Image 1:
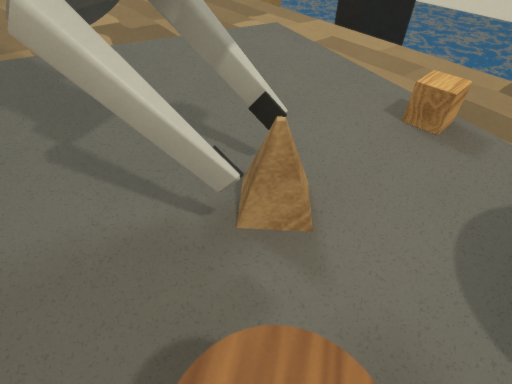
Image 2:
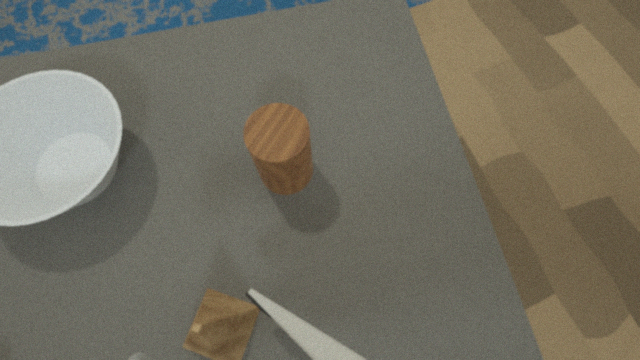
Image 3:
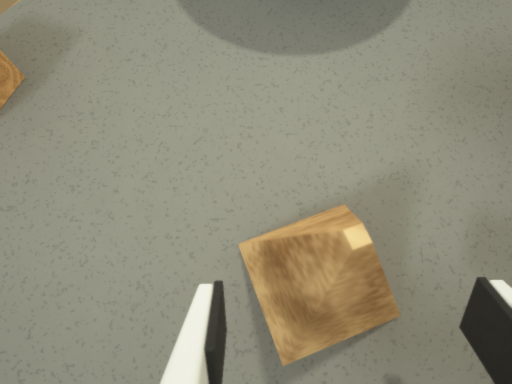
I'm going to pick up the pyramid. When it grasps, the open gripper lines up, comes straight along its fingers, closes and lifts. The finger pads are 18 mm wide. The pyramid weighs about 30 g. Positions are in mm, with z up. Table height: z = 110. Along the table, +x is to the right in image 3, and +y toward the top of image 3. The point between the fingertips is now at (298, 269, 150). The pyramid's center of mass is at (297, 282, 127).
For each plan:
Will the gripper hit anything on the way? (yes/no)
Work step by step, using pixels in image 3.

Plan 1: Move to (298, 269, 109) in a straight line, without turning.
Path of the gripper's tip: (345, 303) to (320, 312)
Height above the table: 40 mm to -1 mm
After 34 mm, a finger hits the table at (230, 329).
Answer: yes
